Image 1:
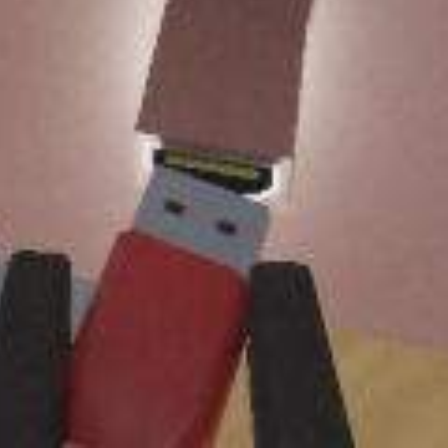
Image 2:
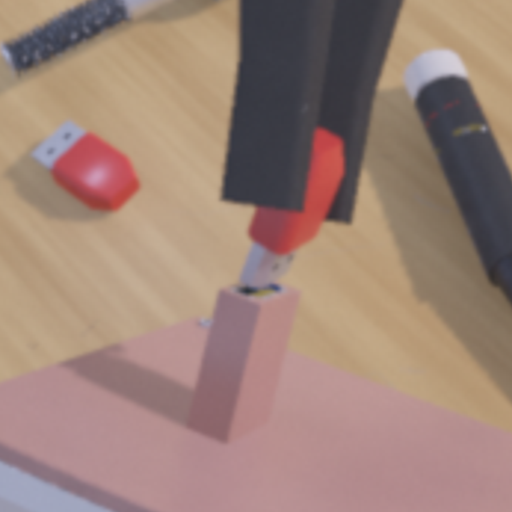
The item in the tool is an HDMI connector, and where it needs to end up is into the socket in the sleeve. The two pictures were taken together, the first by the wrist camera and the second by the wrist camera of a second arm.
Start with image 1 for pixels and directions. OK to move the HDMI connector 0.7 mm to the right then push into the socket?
Not yet. That move goes the wrong way. Tilt the HDMI connector's back end 9.7 deg to the right and 12.7 deg toward the viewer, pivoting on its tip. Move the HDMI connector 0.7 mm to the left. Then push it straight in.
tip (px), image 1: (213, 193)
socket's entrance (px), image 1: (210, 173)
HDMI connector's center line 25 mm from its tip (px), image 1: (132, 423)
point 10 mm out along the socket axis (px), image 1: (197, 248)
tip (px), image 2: (265, 275)
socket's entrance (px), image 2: (261, 289)
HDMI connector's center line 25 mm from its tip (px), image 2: (310, 162)
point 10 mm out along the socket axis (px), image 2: (273, 239)
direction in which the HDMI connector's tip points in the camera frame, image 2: [-0.39, 0.80, 0.45]
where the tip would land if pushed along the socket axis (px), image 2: (262, 289)
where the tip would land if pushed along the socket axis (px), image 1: (216, 173)
